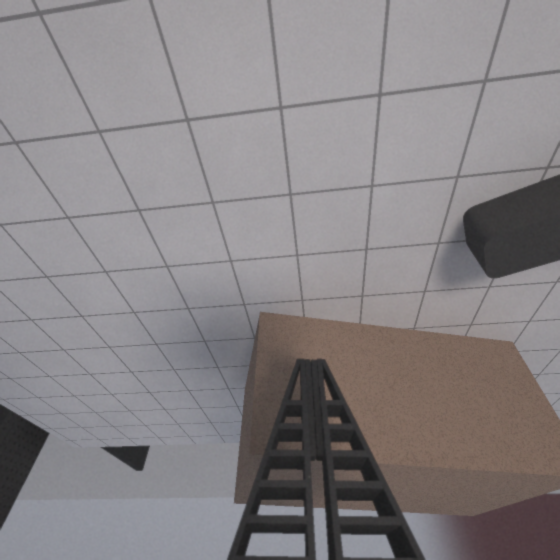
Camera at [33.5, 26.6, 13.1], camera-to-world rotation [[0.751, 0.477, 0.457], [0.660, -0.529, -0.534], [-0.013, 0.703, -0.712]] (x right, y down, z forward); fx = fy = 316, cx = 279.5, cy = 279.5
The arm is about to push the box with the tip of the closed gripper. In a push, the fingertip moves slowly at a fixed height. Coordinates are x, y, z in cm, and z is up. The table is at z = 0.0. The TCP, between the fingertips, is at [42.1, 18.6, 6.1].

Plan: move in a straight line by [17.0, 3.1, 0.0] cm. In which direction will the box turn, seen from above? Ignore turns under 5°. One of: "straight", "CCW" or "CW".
CW
